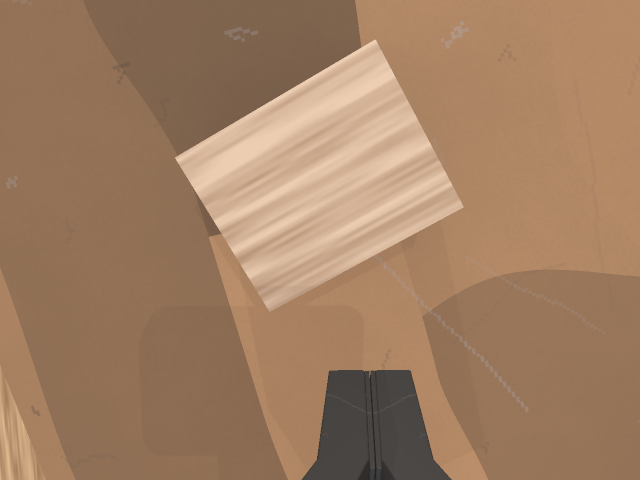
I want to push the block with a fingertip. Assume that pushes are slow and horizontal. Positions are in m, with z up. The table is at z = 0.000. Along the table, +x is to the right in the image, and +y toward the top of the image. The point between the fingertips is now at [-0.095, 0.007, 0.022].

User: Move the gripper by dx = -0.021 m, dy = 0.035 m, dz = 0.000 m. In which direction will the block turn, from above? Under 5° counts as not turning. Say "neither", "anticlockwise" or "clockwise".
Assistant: clockwise

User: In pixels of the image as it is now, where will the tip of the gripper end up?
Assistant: [260, 222]
